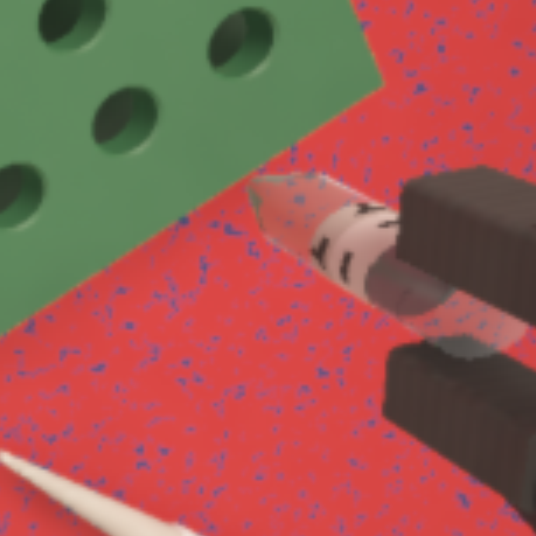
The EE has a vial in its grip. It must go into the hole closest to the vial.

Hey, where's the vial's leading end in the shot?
(256, 185)
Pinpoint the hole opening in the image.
(127, 122)
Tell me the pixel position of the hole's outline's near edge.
(99, 111)
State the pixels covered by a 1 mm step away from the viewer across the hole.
6.2
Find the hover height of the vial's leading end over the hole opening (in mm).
27.2 mm
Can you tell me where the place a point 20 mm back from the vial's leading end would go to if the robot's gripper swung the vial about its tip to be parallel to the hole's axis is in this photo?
(406, 245)
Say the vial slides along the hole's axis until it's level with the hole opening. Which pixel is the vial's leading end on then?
(105, 124)
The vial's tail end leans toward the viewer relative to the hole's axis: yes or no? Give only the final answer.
yes
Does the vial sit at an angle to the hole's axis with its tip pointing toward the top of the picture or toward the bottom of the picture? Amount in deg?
up, 5.3°
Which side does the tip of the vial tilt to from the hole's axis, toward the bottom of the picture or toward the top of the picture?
up
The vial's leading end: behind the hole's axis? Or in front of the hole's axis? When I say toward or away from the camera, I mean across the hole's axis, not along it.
in front
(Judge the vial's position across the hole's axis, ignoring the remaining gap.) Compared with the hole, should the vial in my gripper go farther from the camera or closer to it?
It should go farther from the camera.
